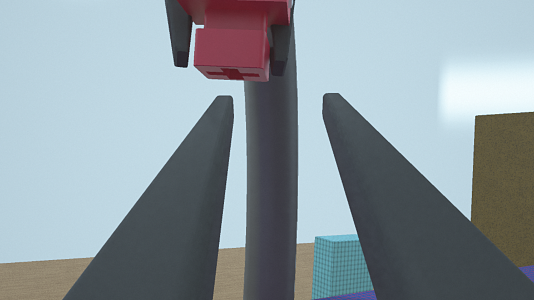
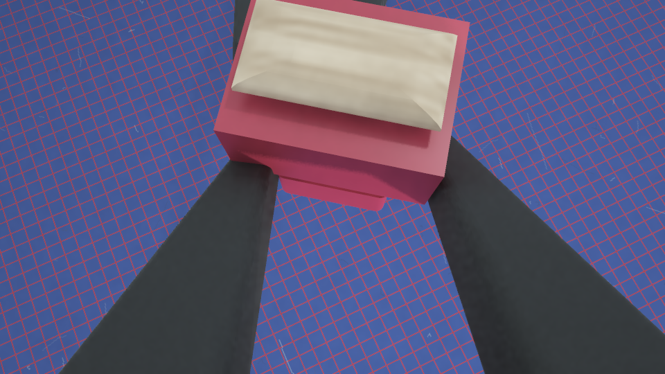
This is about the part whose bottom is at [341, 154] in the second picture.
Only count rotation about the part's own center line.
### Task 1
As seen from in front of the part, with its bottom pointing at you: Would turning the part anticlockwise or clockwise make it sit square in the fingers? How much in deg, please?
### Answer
13° clockwise
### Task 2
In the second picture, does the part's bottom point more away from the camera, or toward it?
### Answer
away
